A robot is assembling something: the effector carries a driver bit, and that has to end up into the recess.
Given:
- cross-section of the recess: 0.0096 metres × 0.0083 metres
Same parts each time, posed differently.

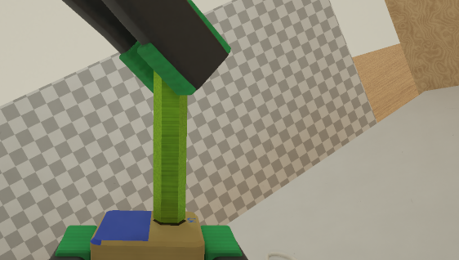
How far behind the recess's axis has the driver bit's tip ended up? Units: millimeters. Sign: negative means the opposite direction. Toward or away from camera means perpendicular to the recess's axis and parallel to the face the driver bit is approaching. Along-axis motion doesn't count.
0.0

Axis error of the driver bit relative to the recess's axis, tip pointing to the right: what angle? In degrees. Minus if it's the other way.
0
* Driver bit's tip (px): (169, 219)

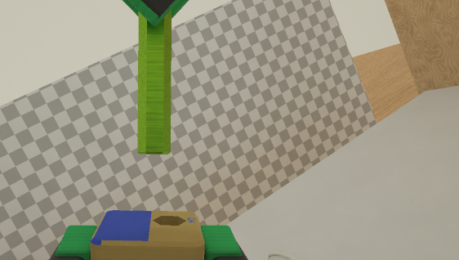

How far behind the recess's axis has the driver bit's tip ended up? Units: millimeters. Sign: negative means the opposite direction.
-0.2

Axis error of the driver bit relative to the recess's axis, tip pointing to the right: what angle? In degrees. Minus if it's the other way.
0
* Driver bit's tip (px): (154, 154)

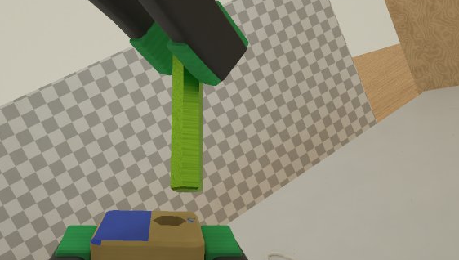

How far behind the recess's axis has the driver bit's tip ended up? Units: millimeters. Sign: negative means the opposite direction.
-1.7
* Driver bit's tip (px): (186, 190)

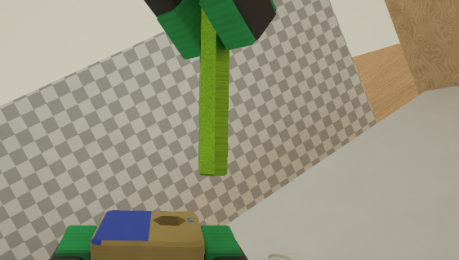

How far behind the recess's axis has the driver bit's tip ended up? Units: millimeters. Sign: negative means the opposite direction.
6.5

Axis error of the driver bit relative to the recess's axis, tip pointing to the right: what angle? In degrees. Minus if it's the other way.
1
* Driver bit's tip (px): (212, 174)

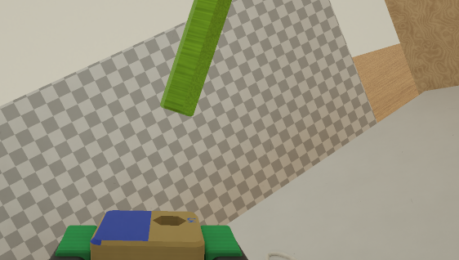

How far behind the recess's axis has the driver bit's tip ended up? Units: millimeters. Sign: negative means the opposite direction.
-7.9

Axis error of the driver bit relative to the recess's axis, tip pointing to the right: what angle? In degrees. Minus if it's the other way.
-18
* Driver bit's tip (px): (175, 112)

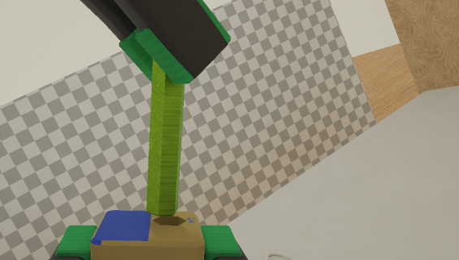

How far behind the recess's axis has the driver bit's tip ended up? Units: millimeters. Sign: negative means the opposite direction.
-2.1

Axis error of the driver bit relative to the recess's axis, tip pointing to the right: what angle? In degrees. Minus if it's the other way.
-2
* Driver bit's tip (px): (161, 212)

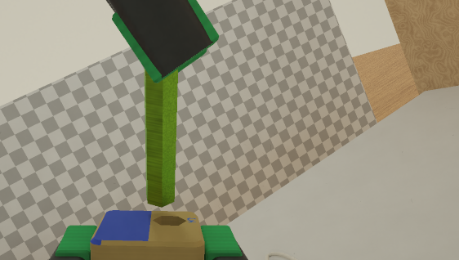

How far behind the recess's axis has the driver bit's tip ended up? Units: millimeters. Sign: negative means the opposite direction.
6.4

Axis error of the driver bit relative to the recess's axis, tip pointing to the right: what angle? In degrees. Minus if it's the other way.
0
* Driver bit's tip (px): (160, 199)

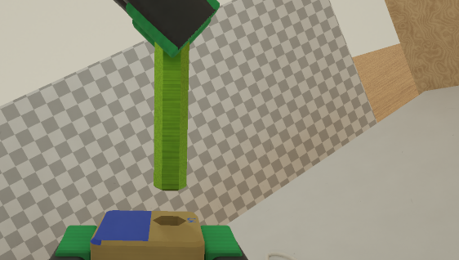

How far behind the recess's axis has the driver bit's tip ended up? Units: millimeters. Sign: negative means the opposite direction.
0.0

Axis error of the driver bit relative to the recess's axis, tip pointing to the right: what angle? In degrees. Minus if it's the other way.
0
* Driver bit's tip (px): (170, 187)
